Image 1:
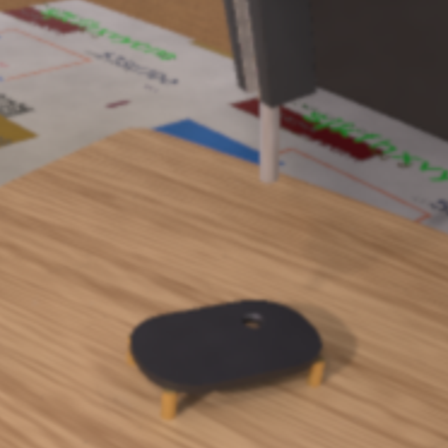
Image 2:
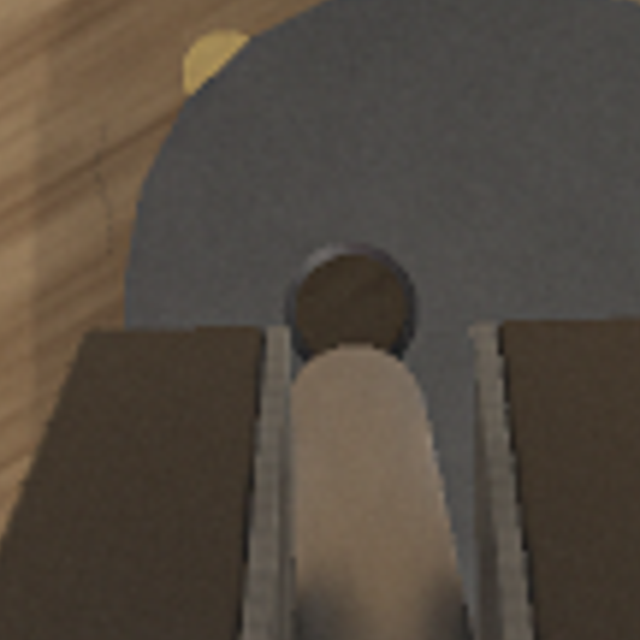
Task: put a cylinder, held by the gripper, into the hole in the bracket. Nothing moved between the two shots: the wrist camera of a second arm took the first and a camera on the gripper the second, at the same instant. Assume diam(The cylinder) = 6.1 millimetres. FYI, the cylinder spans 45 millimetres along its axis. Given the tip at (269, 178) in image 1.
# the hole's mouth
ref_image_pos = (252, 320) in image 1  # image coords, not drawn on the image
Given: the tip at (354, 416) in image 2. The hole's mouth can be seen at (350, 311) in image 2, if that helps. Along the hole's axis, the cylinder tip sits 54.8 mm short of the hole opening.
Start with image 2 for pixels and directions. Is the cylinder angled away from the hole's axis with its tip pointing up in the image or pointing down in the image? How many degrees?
7 degrees up

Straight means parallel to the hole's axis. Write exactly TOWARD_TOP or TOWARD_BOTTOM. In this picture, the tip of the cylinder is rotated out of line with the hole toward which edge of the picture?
TOWARD_TOP

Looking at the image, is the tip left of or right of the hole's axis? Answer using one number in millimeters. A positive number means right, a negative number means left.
-0.3

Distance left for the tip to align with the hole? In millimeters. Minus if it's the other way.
-0.3

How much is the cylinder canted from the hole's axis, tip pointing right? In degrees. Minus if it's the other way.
-1

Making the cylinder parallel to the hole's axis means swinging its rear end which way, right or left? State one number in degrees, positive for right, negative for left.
-1

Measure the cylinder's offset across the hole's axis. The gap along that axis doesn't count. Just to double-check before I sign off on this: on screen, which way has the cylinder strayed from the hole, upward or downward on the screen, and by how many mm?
Downward, 0.7 mm
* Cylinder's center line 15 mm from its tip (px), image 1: (269, 136)
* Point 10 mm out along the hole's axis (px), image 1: (256, 296)
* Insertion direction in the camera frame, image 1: [-0.06, 0.81, 0.58]
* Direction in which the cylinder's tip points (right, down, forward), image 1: [0.05, 0.77, 0.63]
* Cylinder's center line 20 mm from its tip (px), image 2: (369, 539)
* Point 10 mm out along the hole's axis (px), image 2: (352, 323)
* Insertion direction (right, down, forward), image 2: [-0.03, 0.11, 0.99]
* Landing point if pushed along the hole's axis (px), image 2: (345, 322)
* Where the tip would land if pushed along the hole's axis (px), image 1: (250, 320)

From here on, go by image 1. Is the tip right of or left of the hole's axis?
Left

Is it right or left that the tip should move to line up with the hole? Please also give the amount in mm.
0.7 mm right

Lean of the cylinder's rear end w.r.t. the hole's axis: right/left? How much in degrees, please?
6 degrees left

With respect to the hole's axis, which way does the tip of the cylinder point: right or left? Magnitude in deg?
6 degrees right
